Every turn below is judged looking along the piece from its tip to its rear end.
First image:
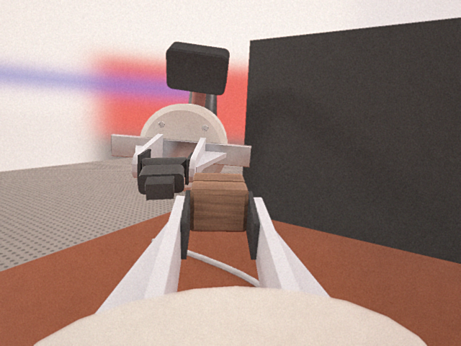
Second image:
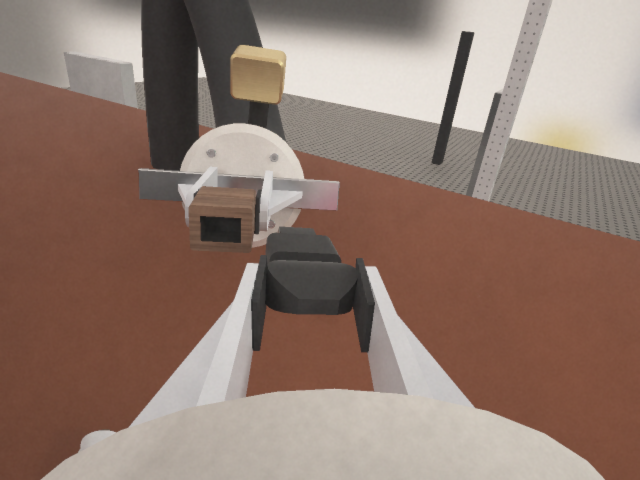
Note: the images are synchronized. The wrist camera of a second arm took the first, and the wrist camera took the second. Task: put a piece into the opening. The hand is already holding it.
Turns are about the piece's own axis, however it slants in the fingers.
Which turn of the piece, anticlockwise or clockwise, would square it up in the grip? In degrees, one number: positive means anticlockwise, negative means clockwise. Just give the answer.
-4
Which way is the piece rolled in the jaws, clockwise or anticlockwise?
anticlockwise
